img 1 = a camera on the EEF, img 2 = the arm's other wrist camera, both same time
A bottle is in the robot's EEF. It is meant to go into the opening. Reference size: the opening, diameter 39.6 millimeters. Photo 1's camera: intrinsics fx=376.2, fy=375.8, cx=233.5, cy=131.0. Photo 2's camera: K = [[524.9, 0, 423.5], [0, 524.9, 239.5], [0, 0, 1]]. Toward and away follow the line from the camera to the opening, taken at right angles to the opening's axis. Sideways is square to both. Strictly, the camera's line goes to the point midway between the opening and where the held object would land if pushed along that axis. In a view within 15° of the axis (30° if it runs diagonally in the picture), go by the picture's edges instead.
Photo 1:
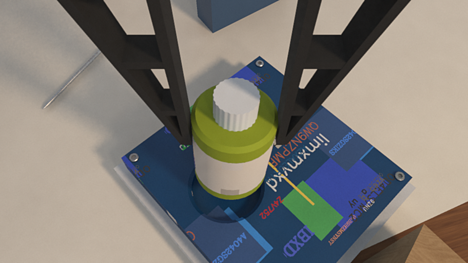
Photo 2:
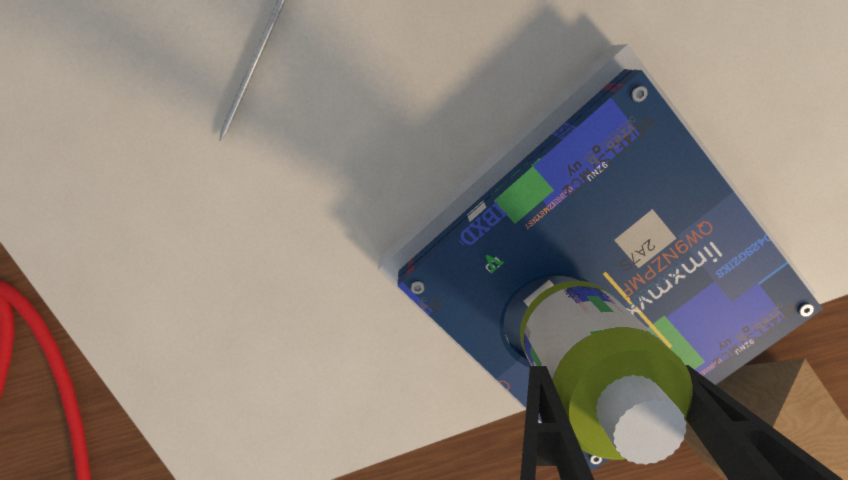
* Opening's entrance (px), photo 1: (226, 185)
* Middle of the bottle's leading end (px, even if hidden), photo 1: (230, 168)
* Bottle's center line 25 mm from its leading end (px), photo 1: (232, 144)
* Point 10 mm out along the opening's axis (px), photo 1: (226, 178)
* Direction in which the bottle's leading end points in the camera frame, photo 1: [-0.05, 0.55, 0.83]
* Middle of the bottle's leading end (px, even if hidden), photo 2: (569, 327)
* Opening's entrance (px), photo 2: (554, 323)
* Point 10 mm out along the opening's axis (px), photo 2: (561, 336)
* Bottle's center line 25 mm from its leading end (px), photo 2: (594, 360)
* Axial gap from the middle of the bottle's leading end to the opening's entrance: 12.2 mm
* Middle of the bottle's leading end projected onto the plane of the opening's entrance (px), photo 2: (560, 312)
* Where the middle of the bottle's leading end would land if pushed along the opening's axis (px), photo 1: (230, 177)
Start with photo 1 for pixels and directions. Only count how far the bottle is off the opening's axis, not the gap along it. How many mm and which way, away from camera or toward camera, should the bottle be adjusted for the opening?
5.0 mm toward the camera.
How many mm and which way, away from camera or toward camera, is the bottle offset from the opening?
5.0 mm away from the camera.
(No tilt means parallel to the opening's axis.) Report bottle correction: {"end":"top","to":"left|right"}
{"end":"top","to":"left"}
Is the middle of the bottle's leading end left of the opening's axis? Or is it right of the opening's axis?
Right
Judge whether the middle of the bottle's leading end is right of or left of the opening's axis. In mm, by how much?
2.3 mm right
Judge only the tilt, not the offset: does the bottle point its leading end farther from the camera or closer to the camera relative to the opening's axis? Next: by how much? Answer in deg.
3° closer
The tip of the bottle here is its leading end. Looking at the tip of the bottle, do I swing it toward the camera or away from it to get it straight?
Away
